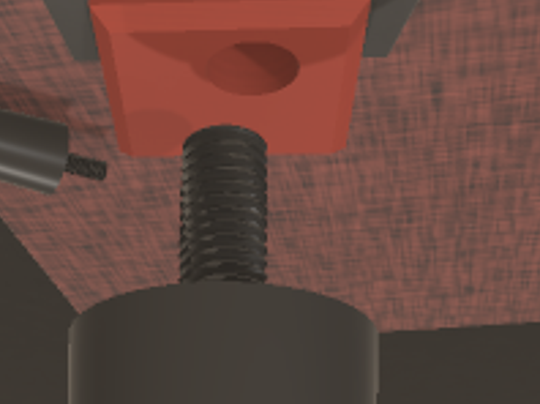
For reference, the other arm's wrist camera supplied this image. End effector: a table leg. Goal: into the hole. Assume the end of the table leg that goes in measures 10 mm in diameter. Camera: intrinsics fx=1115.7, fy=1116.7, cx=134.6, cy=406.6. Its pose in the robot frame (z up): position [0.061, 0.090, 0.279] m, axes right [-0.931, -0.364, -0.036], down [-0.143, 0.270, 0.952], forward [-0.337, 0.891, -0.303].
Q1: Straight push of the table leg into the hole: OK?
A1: No. Move the table leg 3.1 mm right and 3.4 mm toward the camera. Then guide it straight in.
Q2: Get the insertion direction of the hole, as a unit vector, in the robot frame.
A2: [0.01, -0.02, -1.00]
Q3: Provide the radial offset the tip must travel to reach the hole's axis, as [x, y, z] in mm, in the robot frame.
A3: [-1.3, -4.4, 0.1]
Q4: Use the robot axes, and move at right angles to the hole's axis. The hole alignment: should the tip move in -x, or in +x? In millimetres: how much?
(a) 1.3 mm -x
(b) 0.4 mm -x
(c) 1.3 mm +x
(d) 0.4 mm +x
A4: a
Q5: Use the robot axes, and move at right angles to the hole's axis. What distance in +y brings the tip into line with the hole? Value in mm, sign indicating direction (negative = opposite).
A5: -4.4
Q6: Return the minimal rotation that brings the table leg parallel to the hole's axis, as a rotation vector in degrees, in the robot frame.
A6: [0, 0, 0]
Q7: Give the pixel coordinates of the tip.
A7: (224, 145)
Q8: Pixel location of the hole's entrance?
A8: (252, 69)
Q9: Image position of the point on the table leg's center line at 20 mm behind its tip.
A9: (222, 308)
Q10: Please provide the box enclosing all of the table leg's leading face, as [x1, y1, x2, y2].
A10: [182, 123, 266, 165]
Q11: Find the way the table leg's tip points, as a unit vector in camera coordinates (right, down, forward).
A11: [0.04, -0.96, 0.29]
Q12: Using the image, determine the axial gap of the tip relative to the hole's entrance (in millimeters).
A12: 7.7
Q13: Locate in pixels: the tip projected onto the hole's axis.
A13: (251, 129)
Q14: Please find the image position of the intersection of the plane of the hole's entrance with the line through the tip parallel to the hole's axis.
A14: (225, 86)
